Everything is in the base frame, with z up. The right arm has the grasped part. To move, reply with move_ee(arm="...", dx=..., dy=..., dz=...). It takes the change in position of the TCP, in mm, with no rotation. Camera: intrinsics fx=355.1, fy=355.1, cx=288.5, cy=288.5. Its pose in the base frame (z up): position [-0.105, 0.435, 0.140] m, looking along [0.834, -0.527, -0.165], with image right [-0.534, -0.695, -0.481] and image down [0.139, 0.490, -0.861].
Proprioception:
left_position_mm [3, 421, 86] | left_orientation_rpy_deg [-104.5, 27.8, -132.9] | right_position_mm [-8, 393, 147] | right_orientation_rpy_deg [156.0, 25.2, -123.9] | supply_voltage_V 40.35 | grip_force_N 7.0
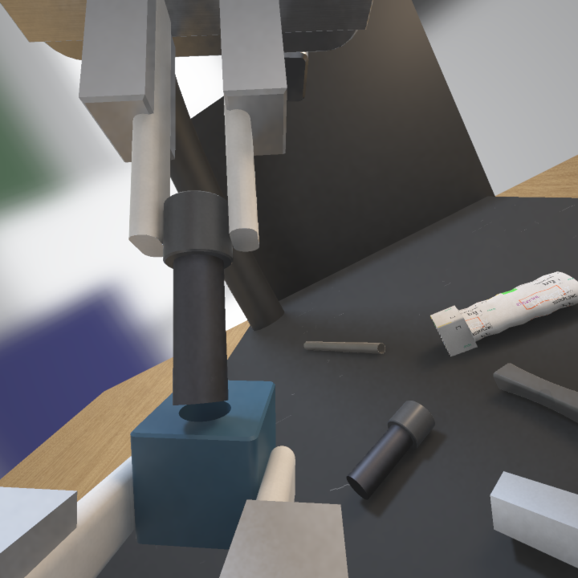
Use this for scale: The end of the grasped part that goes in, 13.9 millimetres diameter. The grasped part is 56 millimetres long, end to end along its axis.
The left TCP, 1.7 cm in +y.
move_ee(arm="left", dx=0, dy=17, dz=0)
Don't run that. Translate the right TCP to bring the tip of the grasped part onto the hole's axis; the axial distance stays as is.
move_ee(arm="right", dx=7, dy=-4, dz=0)
